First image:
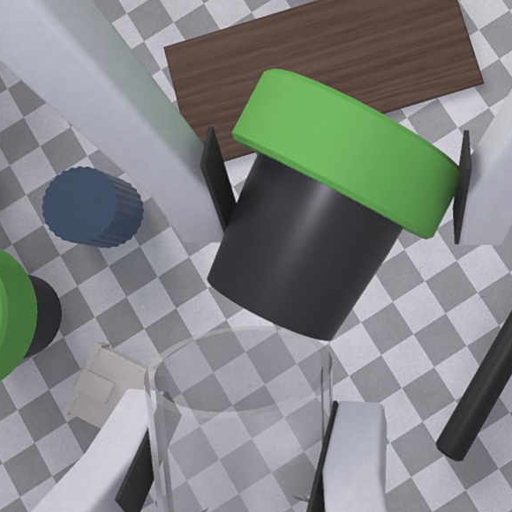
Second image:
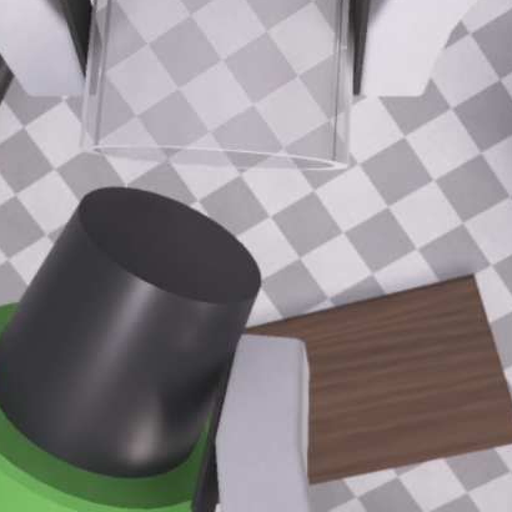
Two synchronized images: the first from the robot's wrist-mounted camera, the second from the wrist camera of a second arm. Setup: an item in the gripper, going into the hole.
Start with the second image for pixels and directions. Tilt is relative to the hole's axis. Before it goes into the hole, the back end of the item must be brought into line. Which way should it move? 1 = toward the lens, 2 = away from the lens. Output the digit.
1

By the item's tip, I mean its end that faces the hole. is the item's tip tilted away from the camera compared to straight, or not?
no

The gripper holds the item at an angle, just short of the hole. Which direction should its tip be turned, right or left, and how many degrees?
Left, 21 degrees

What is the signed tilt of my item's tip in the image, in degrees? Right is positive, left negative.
21°

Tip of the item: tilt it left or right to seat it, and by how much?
Left by 21°

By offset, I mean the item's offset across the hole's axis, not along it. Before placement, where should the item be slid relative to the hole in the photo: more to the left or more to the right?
It should be slid more to the right.

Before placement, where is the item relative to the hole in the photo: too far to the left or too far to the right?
It's too far to the left.

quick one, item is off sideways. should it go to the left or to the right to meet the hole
to the right

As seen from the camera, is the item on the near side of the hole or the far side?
far

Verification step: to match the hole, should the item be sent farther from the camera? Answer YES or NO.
NO
